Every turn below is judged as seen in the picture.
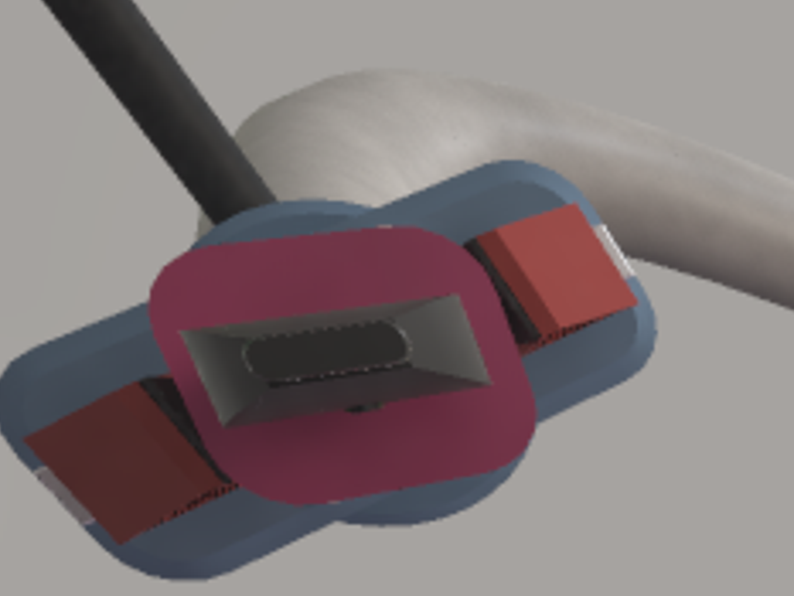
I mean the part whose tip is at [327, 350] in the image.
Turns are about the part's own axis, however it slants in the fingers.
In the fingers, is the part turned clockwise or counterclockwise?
Clockwise
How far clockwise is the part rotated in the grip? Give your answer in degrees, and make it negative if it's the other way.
15.6
